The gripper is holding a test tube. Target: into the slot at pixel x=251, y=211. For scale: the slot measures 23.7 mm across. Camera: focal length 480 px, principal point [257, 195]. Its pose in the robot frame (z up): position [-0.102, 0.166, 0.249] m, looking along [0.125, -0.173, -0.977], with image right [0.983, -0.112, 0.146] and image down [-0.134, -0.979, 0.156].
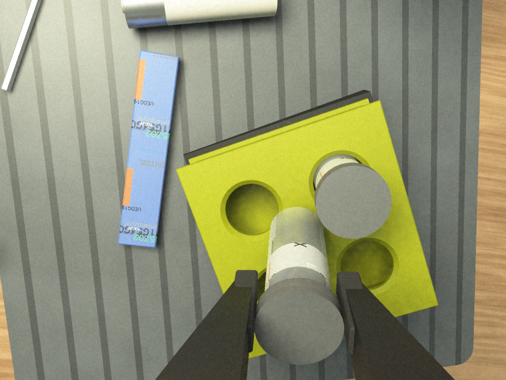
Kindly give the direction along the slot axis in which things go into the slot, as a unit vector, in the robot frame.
[0.20, 0.05, -0.98]

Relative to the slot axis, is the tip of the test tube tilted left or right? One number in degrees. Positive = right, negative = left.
+0.3

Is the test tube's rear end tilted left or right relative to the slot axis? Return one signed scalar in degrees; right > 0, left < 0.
-0.3

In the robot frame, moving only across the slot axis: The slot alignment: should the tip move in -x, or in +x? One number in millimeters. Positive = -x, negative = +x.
+18

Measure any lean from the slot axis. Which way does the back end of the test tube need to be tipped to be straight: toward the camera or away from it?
The back end needs to be tipped toward the camera.

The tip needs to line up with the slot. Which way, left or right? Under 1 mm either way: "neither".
left

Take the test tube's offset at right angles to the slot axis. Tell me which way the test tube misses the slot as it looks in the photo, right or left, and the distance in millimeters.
Right, 20 millimeters

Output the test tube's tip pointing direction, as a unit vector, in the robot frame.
[0.23, 0.21, -0.95]

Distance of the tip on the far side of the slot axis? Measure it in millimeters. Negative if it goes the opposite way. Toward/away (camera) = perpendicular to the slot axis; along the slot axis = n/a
+5

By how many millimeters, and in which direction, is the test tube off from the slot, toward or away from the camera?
5 mm away from the camera

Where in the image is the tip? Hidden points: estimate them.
[296, 229]

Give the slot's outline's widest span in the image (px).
54 px

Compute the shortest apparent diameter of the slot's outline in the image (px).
52 px

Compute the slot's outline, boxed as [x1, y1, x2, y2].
[224, 184, 278, 236]

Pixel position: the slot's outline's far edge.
[250, 236]

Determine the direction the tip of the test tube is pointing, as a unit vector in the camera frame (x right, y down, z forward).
[0.06, -0.38, 0.92]

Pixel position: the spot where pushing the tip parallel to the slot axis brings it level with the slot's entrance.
[295, 224]

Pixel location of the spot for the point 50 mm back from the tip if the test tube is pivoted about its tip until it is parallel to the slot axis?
[300, 275]

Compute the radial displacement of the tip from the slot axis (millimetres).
20 mm
